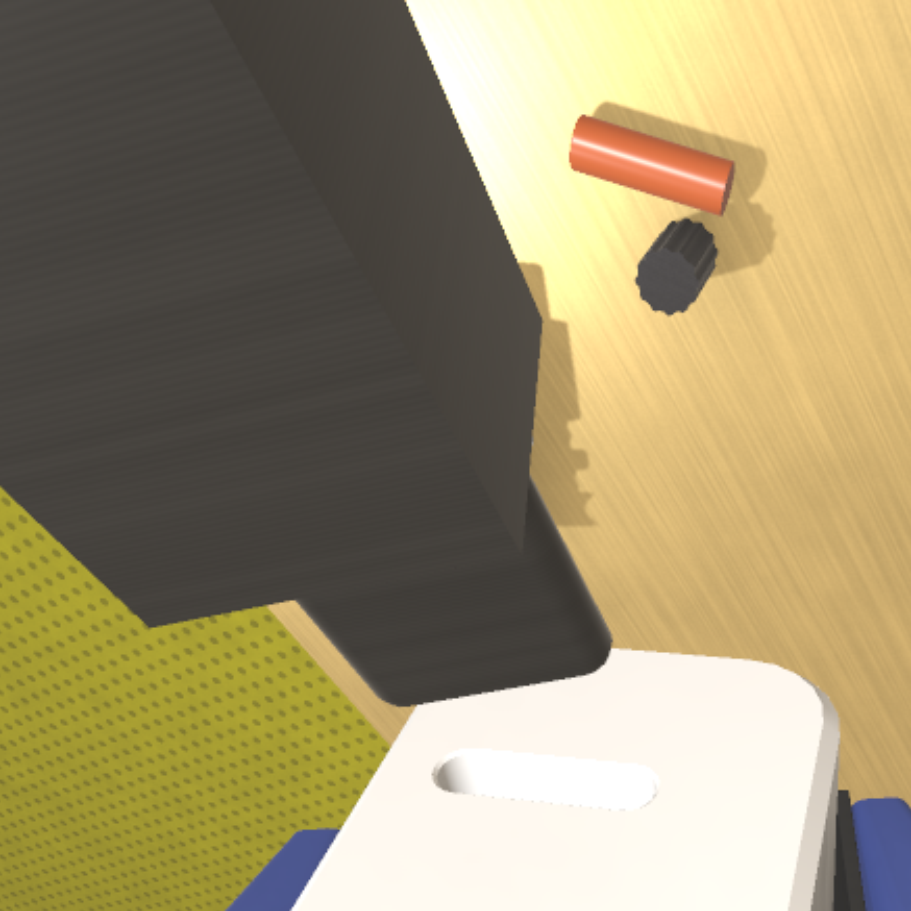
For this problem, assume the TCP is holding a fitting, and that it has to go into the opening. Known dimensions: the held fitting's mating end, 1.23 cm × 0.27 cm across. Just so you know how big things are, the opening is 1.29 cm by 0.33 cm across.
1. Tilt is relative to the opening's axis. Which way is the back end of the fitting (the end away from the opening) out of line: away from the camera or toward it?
Toward it
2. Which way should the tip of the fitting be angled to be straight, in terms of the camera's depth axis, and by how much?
Toward the camera, 11°
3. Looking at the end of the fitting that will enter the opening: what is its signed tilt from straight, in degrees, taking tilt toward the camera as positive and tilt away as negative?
-11°
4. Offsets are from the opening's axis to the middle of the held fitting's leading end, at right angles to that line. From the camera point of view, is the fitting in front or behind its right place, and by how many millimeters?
In front, 2.3 mm
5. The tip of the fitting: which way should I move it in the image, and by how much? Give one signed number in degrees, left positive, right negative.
15°
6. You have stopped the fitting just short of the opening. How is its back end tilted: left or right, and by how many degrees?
Left, 15°
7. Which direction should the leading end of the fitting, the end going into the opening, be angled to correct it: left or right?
left
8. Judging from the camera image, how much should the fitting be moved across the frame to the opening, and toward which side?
1.3 mm toward the right
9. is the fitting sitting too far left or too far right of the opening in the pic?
too far left
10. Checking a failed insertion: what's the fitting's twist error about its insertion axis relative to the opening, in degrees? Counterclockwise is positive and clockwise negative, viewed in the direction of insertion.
11°
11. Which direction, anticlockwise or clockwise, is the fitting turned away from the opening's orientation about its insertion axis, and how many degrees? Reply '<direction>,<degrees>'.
anticlockwise,11
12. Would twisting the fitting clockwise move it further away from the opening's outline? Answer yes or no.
No
